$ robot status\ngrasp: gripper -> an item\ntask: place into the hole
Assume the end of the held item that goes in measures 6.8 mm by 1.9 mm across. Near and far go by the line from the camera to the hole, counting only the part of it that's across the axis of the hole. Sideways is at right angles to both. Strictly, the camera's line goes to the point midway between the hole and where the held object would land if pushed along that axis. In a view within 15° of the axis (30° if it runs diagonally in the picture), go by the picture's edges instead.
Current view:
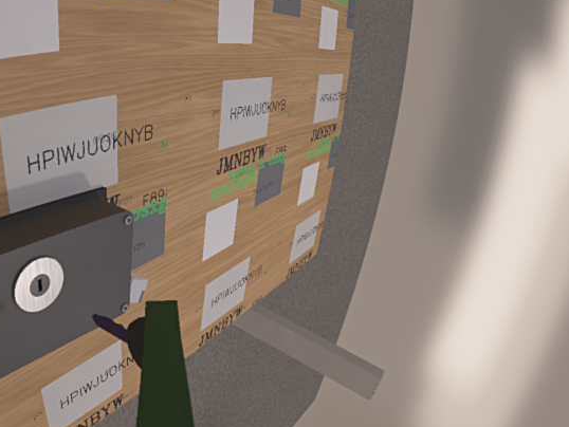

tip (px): (93,316)
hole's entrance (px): (40,285)
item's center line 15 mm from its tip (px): (116,329)
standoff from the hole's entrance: 41.5 mm
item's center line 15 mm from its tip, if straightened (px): (116,331)
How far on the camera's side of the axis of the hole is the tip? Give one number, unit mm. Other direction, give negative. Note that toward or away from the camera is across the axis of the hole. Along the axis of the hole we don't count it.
1.5
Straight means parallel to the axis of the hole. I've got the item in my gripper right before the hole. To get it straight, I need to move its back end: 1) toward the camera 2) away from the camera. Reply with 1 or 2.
2
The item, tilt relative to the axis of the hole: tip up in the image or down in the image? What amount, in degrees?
3.0 degrees down
